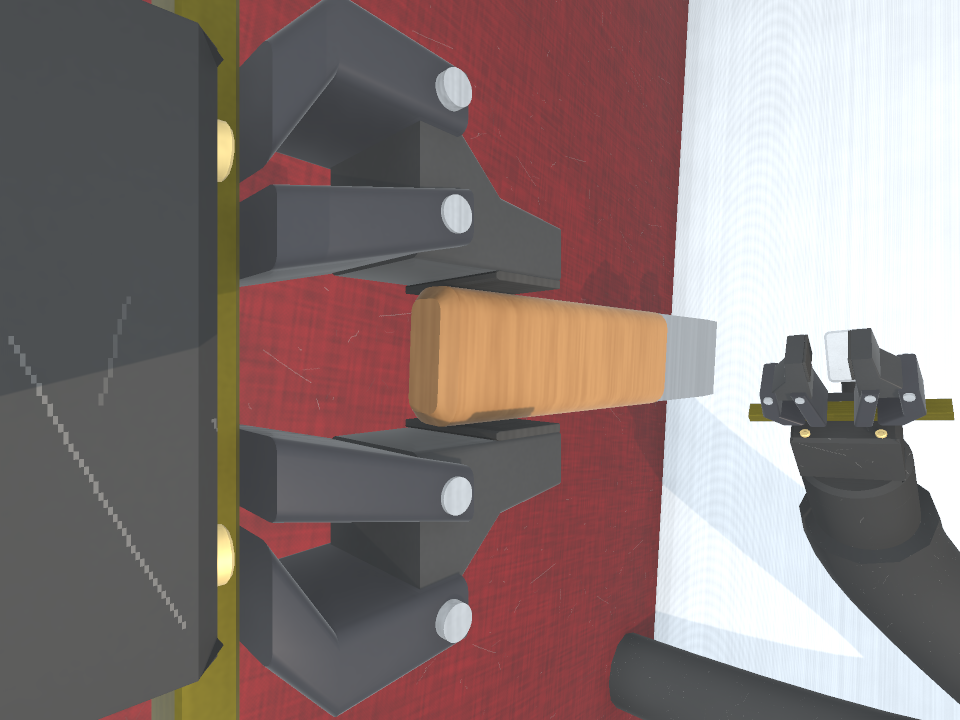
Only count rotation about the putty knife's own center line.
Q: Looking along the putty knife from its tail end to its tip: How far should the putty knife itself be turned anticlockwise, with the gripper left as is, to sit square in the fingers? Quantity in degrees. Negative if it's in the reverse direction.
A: 3.1
